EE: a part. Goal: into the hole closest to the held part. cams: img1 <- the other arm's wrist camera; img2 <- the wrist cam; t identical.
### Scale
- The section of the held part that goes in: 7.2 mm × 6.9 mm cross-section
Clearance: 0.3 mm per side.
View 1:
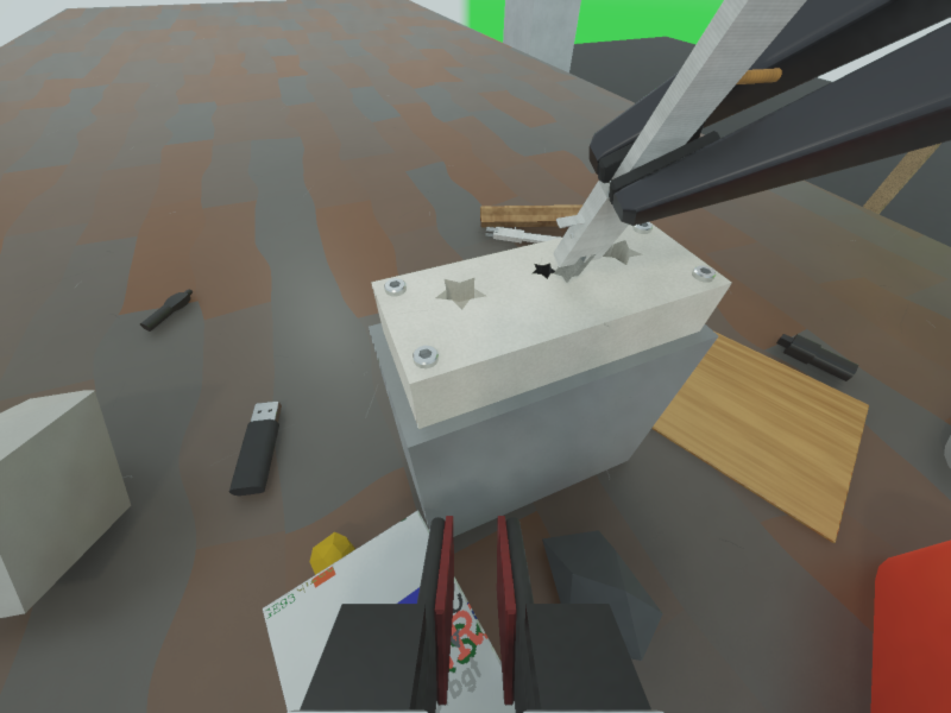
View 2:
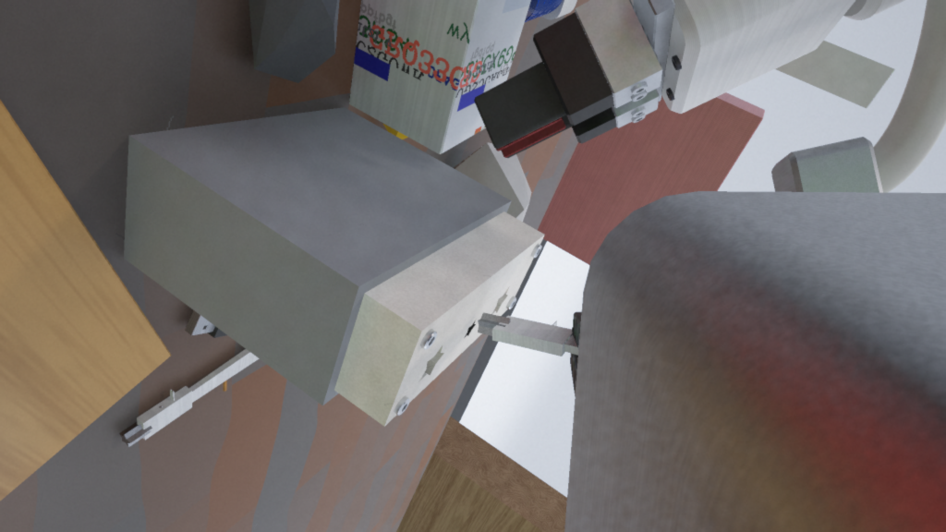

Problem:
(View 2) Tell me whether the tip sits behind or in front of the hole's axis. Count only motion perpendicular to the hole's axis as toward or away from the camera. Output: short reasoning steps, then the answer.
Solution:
View 2: tip at x=481, y=323, hole at x=470, y=329
View 1: tip at x=565, y=271, hole at x=544, y=270
Let g be the gap along the axis, d the offset away from view 2's camera, and s the offset downward in view 2
s ≈ -3.8 mm
In view 2 it looks 2.0 mm out along the axis: 0.98 g + 0.2 d = 2.0
In view 1 it looks 5.7 mm across the axis (right is positive): -1.0 d - 0.01 s = 5.7
Solving: g = 3.2 mm, d = -5.7 mm
Answer: In front
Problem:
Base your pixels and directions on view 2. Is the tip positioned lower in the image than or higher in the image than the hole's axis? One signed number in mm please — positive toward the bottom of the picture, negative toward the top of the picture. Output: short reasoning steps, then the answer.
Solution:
Tip at x=481, y=323, hole at x=470, y=329
Gap along the axis ≈ 3.3 mm
Pushed straight in, it lands at x=473, y=318
Its miss has a component of 11.0 px toward the top of the picture
Scale that way ≈ 2.87 px/mm
Offset = 11.0 / 2.87 = 3.8 mm
Answer: -3.8
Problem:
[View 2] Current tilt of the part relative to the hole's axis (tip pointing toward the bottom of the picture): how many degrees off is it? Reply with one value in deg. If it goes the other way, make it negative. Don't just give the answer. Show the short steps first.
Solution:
Tip at x=481, y=323
30 mm back along its center line: x=564, y=342
If it were straight, that would be at x=556, y=371
The difference has a component of 28.2 px toward the top of the picture
At about 3.08 px/mm, that's 28.2 / 3.08 = 9.2 mm
Its tail end leans asin(9.2 / 30) = 18° that way, so its tip points toward the bottom of the picture
Answer: 18
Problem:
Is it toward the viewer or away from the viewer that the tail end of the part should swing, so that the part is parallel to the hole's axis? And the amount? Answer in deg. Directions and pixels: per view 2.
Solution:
15° away
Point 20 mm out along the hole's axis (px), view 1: x=556, y=203
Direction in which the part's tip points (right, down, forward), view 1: [-0.18, 0.33, 0.93]
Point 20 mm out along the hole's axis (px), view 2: x=518, y=360
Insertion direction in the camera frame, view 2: [-0.83, -0.50, 0.25]
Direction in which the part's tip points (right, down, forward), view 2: [-0.88, -0.16, 0.44]
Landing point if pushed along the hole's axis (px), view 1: x=563, y=281
